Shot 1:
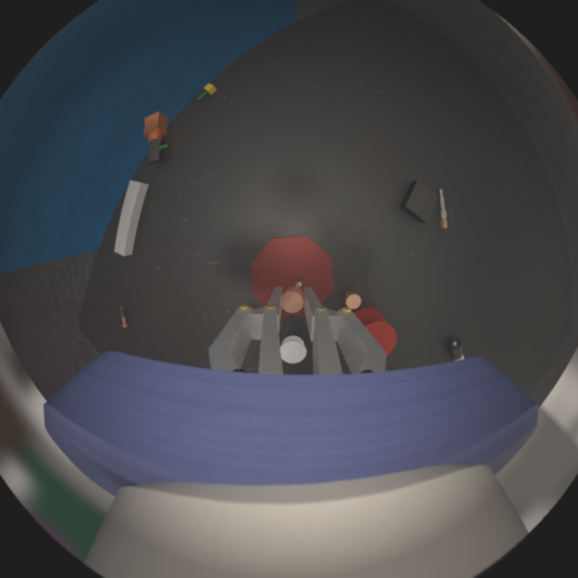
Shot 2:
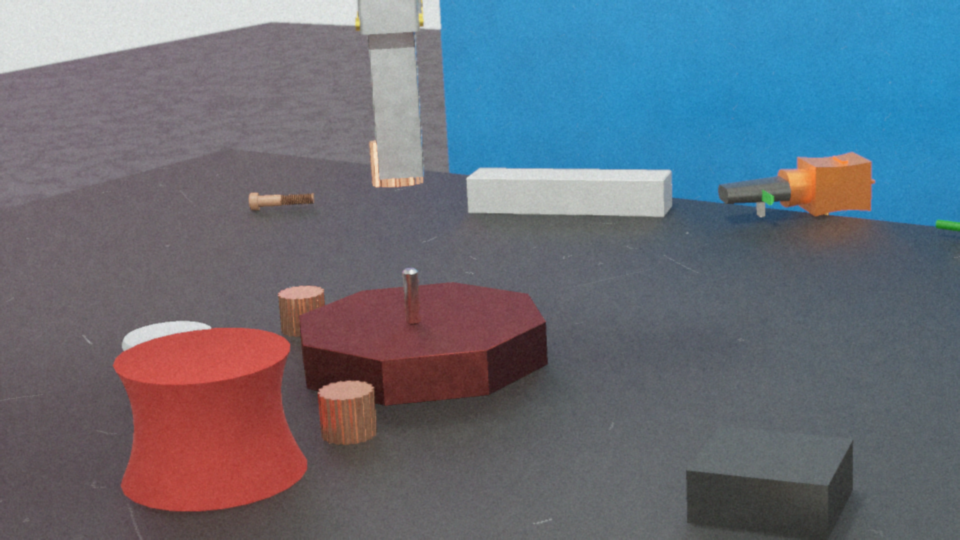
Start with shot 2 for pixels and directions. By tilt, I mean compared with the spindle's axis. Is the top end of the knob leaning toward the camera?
No
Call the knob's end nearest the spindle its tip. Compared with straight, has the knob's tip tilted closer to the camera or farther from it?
Closer to the camera.
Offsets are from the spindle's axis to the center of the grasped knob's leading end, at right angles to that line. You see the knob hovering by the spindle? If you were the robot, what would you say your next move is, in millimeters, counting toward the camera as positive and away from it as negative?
+4.1 mm
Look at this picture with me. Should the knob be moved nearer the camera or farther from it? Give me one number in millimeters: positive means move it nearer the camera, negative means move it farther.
+4.1 mm
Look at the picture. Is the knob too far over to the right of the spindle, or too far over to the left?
left
